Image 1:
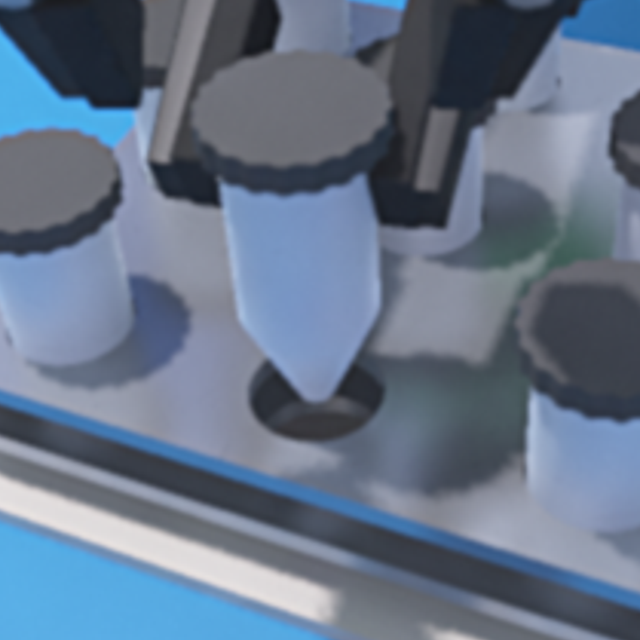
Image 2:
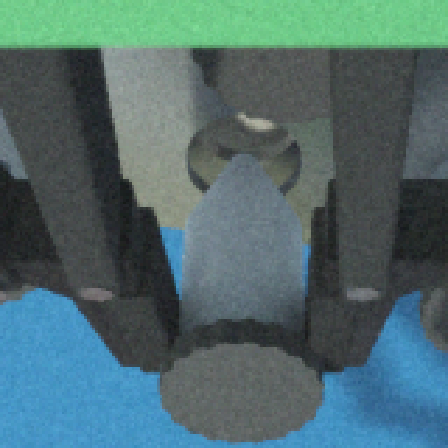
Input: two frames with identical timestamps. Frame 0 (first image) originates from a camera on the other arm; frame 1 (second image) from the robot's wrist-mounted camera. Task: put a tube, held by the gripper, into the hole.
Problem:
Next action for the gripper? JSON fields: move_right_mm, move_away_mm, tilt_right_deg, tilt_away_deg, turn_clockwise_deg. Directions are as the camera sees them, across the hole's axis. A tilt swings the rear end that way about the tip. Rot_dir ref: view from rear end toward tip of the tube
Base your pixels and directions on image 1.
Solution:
{"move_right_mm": -0.1, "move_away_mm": 0.0, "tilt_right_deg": 0, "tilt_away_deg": 0, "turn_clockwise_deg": 0}
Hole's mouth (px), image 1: [316, 390]
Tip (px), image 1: [316, 389]
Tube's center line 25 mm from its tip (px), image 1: [307, 285]
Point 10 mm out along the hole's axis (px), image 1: [312, 350]
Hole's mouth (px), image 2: [243, 163]
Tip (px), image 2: [244, 164]
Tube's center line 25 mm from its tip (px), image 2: [243, 250]
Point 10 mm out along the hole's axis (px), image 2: [243, 196]
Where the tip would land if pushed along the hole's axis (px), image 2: [244, 163]
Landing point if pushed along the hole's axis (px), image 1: [316, 390]
